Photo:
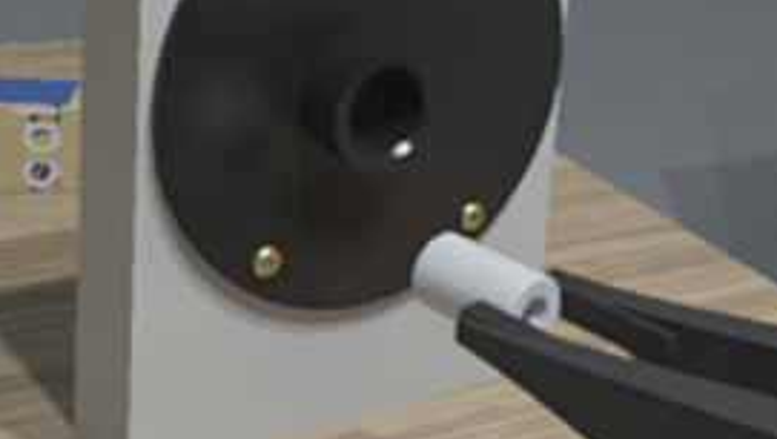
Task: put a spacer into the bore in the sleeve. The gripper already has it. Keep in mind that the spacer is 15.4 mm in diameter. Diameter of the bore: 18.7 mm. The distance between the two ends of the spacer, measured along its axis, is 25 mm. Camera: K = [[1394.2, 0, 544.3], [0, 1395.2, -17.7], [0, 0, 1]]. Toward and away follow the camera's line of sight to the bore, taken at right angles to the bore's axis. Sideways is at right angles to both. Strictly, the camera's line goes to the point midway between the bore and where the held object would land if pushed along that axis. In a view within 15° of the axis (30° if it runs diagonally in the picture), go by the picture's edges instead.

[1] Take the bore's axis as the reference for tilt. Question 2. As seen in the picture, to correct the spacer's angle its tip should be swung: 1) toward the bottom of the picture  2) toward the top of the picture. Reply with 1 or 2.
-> 2
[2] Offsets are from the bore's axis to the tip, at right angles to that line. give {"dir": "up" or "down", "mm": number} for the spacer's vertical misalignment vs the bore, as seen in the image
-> {"dir": "down", "mm": 23}
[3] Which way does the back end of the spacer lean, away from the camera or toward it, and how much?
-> Away from the camera, 7 degrees.
